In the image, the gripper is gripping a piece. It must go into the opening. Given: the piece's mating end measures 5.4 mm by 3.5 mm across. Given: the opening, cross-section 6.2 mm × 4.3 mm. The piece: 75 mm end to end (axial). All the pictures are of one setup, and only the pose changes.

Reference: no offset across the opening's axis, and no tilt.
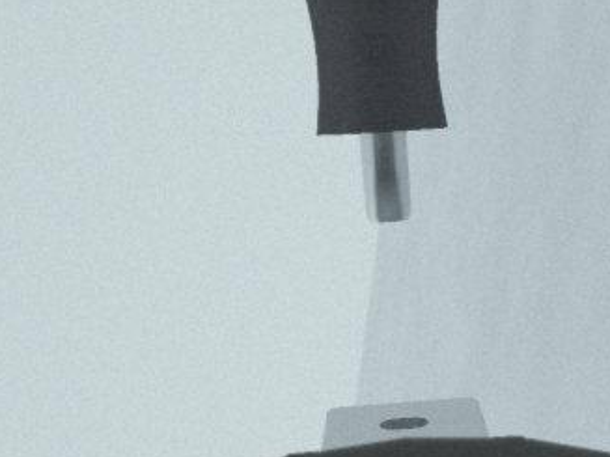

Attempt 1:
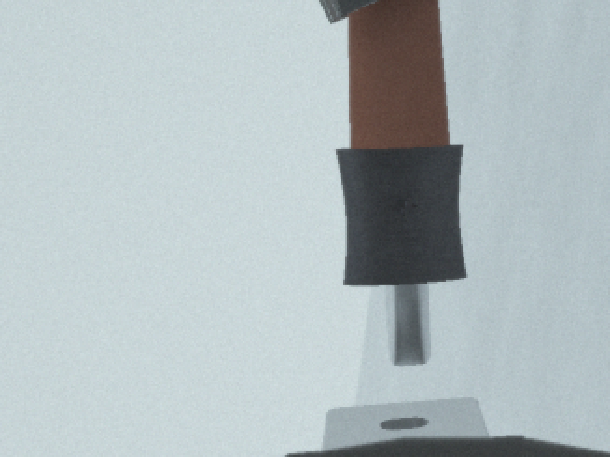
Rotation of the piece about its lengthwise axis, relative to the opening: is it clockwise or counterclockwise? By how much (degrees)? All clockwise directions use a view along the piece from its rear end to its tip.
counterclockwise, 7°
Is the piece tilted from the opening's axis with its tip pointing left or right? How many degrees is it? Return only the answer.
left, 1°
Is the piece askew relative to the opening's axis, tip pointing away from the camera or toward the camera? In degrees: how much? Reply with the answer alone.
toward, 1°
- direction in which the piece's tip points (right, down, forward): [0.03, 0.97, 0.24]

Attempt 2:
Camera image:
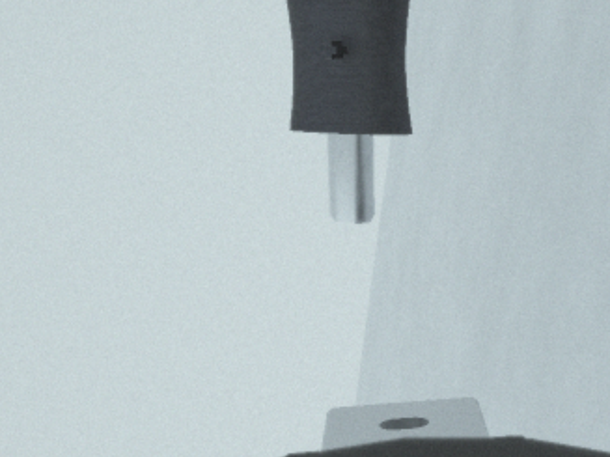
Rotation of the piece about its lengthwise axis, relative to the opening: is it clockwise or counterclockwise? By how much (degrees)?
clockwise, 22°
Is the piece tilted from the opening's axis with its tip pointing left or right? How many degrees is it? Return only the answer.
left, 3°
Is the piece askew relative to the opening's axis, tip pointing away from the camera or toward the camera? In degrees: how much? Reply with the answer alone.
away, 2°
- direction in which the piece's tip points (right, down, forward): [-0.01, 0.95, 0.30]

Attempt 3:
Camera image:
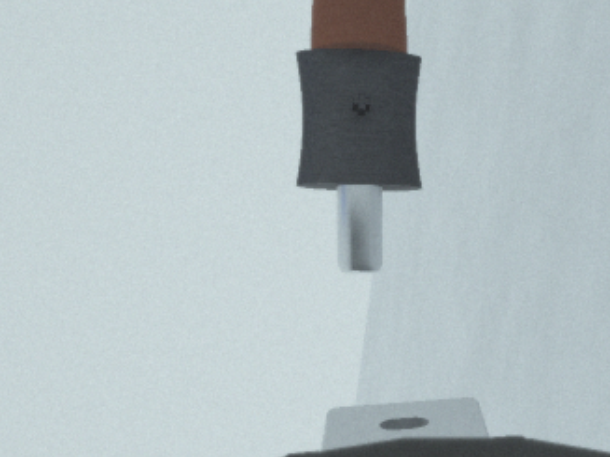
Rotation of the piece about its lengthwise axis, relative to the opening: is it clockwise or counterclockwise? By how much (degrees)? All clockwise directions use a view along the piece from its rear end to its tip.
counterclockwise, 5°
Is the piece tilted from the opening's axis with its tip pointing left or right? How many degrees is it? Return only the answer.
left, 4°
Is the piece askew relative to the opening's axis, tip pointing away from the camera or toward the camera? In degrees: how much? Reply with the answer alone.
toward, 16°
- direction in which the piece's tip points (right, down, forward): [0.00, 1.00, -0.01]

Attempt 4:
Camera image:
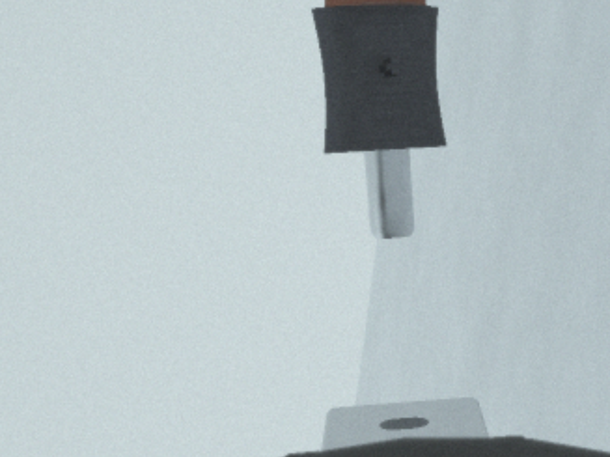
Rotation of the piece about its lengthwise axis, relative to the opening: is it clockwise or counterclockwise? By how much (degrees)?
counterclockwise, 18°
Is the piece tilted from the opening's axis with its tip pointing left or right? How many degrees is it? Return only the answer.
0°
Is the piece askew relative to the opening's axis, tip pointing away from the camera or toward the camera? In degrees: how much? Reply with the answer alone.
toward, 4°
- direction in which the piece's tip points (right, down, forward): [0.06, 0.98, 0.20]

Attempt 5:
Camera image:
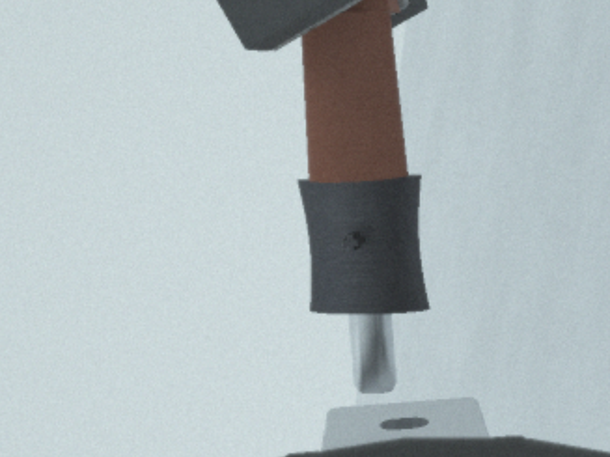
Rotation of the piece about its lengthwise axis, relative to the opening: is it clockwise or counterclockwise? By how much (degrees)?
clockwise, 16°
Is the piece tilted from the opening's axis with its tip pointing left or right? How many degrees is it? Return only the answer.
0°
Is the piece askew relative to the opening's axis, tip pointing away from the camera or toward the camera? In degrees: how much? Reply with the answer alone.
0°
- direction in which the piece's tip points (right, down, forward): [0.06, 0.96, 0.27]

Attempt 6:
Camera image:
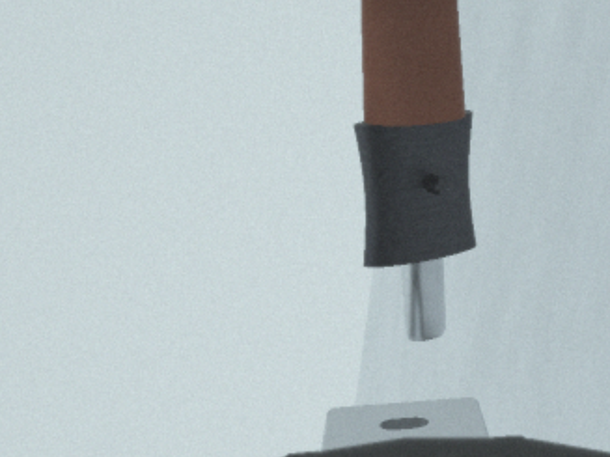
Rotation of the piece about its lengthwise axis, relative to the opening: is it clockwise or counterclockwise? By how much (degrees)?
counterclockwise, 28°
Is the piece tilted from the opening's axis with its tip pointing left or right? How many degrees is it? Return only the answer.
left, 1°
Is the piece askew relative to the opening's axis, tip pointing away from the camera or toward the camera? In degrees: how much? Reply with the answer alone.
away, 7°
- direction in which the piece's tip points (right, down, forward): [0.03, 0.93, 0.38]
